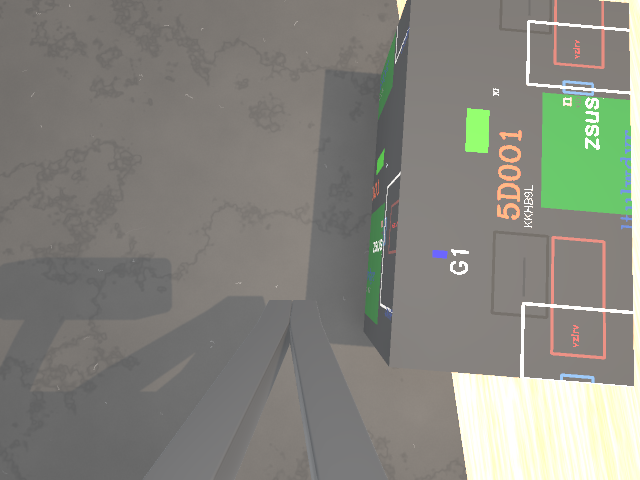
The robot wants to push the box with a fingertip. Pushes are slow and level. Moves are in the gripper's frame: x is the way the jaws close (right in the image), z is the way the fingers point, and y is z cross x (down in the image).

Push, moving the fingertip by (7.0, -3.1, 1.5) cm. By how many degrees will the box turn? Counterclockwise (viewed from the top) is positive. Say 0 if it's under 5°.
16
